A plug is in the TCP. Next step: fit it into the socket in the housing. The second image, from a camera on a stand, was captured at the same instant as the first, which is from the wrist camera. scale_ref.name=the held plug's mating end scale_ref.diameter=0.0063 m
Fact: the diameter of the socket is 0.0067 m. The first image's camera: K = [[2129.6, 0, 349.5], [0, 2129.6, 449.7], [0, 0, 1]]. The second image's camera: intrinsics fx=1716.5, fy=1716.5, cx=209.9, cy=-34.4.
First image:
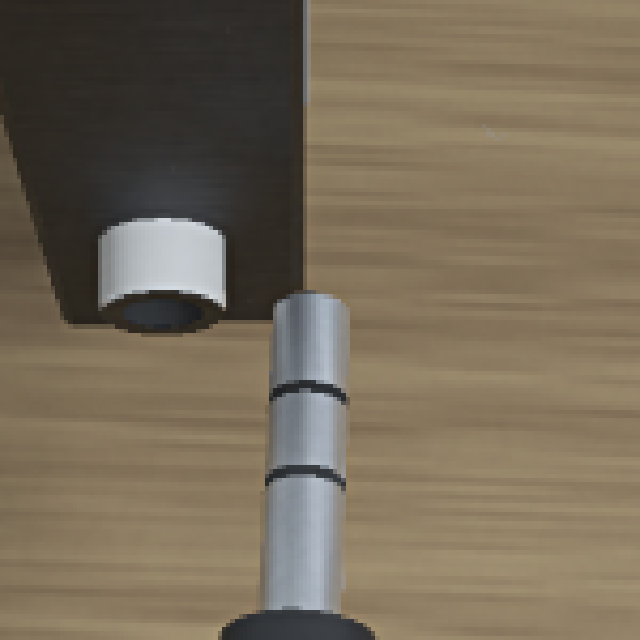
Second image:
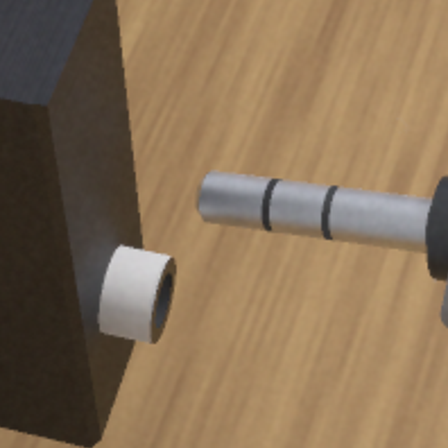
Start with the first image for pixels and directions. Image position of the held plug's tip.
[312, 305]
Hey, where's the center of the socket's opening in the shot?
[162, 313]
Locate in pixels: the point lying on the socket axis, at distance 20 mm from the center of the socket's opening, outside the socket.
[165, 543]
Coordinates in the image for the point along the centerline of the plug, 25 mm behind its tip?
[300, 582]
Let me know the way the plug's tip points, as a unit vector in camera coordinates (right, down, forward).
[0.03, -0.87, 0.48]
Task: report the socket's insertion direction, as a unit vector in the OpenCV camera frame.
[-0.04, -0.95, 0.29]
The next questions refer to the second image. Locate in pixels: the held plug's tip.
[202, 195]
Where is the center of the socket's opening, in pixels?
[163, 300]
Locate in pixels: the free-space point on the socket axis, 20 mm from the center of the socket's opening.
[327, 335]
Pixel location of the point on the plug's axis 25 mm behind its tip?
[399, 221]
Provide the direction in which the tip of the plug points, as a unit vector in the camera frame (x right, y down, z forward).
[-0.92, -0.07, 0.39]
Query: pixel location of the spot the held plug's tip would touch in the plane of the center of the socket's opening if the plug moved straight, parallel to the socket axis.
[190, 193]
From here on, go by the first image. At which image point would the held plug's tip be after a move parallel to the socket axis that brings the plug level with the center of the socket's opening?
[311, 287]
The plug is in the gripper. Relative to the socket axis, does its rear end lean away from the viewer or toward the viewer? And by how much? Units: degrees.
toward, 12 degrees
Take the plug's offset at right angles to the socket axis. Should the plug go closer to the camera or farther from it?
Farther
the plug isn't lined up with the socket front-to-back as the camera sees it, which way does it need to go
back, away from the camera
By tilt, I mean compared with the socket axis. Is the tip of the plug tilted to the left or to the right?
The tip is tilted to the right.
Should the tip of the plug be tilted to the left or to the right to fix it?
The tip should be tilted to the left.
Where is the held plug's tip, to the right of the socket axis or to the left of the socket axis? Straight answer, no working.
right
